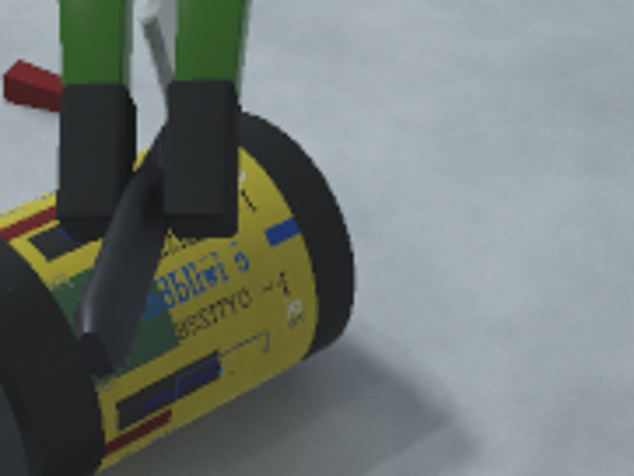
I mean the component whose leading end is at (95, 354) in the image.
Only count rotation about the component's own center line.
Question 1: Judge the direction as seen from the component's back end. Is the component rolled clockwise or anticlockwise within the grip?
Clockwise

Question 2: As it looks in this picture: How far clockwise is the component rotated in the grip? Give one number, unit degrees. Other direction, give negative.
-13
